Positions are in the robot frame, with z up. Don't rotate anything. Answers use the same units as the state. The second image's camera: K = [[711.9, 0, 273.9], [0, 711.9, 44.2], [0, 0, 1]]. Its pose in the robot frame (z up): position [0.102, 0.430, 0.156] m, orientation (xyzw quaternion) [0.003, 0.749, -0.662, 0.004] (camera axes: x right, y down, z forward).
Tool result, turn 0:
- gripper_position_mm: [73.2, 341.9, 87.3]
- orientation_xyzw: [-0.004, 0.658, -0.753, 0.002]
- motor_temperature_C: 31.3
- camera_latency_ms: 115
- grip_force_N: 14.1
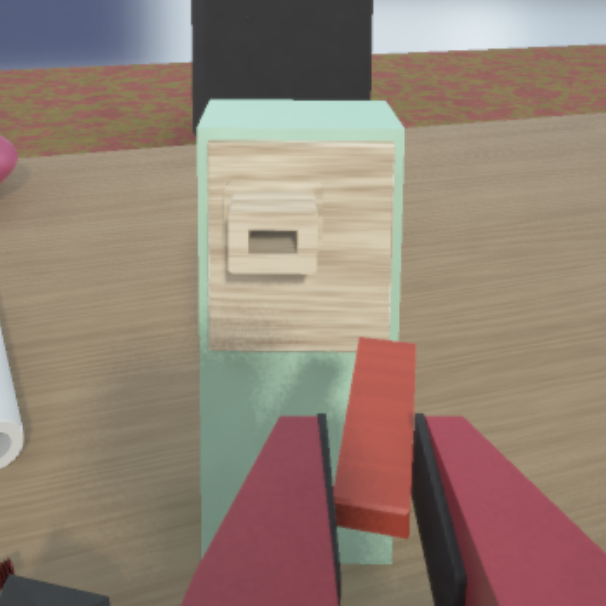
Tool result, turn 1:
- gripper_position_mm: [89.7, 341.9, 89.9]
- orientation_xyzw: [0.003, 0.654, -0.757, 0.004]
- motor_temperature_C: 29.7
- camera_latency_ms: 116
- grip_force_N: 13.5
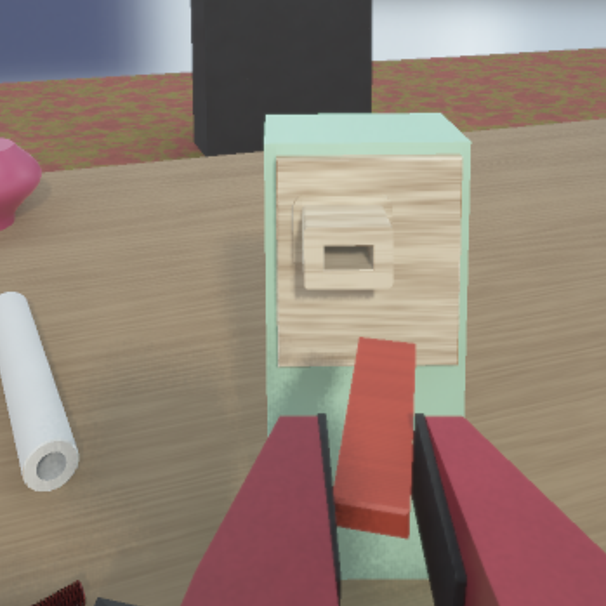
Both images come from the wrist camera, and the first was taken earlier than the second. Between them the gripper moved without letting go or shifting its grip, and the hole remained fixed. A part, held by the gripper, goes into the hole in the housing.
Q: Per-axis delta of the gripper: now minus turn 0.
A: [16.5, 0.0, 2.6]

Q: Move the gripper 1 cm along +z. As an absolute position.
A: [89.7, 341.9, 99.9]

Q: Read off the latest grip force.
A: 13.5 N
